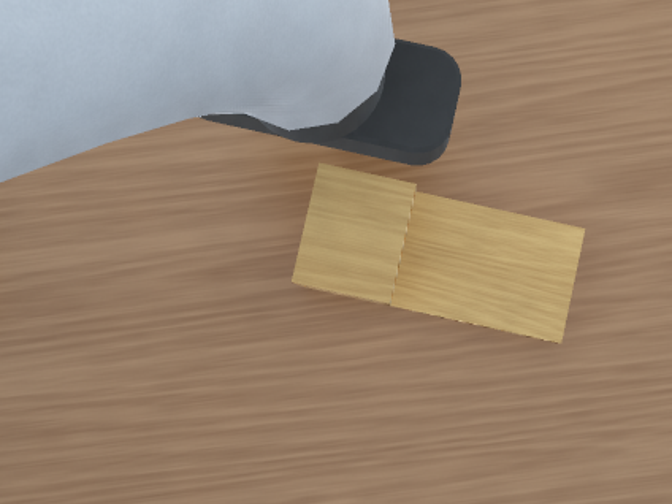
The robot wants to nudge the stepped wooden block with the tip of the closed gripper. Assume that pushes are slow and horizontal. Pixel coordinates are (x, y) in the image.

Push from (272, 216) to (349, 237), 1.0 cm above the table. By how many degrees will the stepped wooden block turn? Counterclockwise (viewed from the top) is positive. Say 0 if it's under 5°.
0
